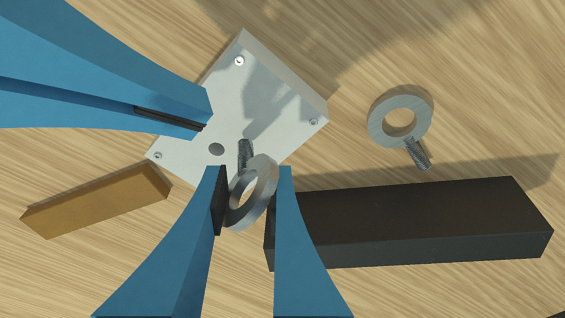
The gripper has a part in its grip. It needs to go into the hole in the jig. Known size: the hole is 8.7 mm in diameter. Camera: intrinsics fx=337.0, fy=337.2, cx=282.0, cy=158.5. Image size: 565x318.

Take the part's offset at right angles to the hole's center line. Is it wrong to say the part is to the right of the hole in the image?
No
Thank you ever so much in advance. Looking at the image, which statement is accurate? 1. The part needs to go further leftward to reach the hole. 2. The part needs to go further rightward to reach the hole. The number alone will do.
1
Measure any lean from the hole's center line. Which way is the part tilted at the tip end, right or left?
Left
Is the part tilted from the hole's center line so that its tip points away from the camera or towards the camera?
away
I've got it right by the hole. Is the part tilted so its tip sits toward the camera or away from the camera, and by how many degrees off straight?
Tip away from the camera, 7°
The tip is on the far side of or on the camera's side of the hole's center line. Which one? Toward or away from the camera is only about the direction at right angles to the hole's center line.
camera's side
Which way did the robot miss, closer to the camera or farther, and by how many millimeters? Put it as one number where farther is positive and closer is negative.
-11.8 mm
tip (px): [245, 144]
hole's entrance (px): [216, 149]
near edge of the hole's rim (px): [218, 142]
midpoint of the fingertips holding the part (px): [250, 178]
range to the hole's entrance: 18.0 cm
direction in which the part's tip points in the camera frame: [-0.12, -0.54, 0.84]
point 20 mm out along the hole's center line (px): [208, 173]
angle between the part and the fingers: 7 deg
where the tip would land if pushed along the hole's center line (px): [246, 138]
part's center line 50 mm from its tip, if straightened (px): [228, 219]
